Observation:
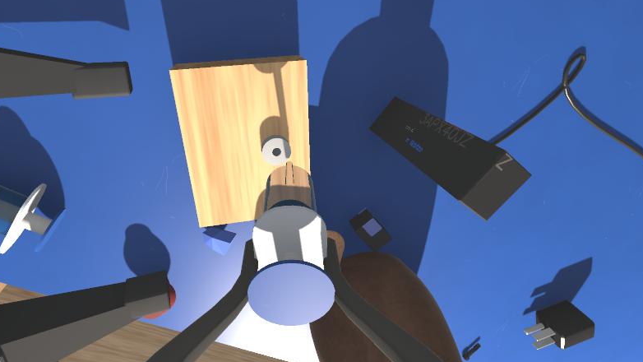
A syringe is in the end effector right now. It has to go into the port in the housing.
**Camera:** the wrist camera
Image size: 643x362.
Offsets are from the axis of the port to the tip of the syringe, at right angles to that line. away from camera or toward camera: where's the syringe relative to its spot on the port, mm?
away from camera, 8 mm
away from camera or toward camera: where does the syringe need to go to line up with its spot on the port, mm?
toward camera, 8 mm
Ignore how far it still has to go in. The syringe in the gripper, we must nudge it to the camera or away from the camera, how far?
To the camera, 8 mm.
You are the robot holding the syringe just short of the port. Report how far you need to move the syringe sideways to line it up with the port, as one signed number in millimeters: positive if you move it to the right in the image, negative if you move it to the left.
-4 mm
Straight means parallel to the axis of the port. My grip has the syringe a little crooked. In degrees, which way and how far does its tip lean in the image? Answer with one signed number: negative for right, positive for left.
-10°
